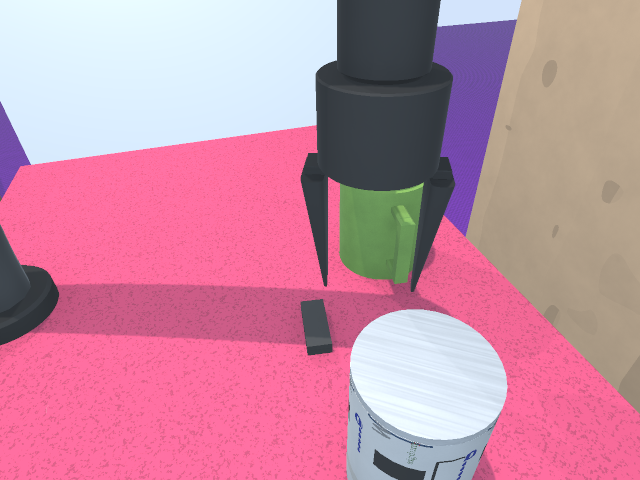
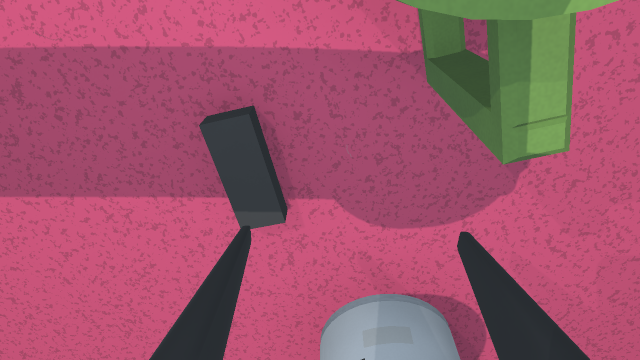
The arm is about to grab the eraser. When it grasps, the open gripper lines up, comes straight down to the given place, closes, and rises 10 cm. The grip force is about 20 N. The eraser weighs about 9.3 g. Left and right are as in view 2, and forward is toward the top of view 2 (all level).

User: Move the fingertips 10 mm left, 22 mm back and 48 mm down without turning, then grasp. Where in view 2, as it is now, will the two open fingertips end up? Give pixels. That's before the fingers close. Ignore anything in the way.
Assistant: (251, 210) and (395, 214)

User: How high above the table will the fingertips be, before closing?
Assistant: 6 mm

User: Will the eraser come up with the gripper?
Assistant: No.

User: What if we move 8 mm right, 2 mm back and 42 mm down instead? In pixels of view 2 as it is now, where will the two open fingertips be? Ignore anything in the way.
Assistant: (288, 178) and (446, 182)

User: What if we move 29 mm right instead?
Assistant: (343, 234) and (552, 240)

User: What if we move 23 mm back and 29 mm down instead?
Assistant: (268, 237) and (427, 241)

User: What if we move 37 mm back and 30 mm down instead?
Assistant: (270, 263) and (423, 267)

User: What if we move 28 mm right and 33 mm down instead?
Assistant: (337, 183) and (504, 188)

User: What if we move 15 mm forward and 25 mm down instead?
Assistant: (260, 156) and (444, 160)

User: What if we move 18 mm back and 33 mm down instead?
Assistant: (268, 221) and (427, 225)
